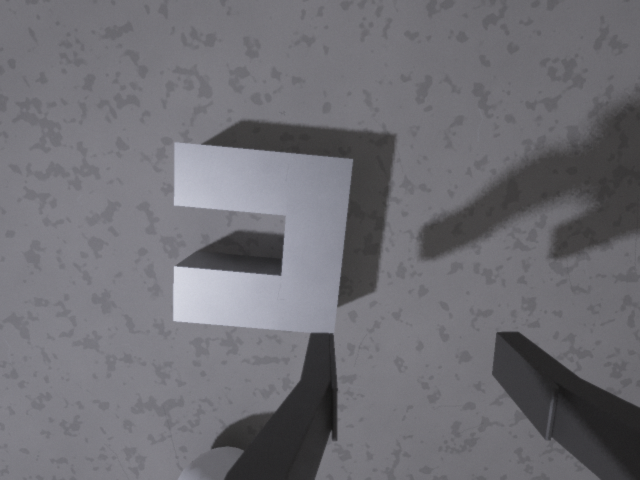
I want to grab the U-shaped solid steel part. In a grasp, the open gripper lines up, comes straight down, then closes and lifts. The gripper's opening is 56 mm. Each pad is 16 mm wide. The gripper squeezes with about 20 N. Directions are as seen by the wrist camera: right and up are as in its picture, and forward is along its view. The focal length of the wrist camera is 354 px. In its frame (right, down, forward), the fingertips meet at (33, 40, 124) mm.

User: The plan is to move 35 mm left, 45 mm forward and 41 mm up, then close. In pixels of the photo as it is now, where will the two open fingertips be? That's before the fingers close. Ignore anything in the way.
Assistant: (256, 238) and (373, 238)

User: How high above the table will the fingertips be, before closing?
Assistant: 12 mm

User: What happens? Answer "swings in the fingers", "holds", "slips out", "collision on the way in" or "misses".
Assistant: holds

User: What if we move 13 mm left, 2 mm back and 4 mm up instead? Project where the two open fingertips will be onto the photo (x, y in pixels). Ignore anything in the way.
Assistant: (296, 345) and (458, 344)

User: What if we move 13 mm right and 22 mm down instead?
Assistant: (371, 415) and (531, 415)

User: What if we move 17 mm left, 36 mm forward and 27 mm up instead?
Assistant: (292, 268) and (416, 267)

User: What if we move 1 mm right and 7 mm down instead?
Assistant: (336, 373) and (496, 373)

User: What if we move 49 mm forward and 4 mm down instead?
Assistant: (329, 330) and (444, 330)
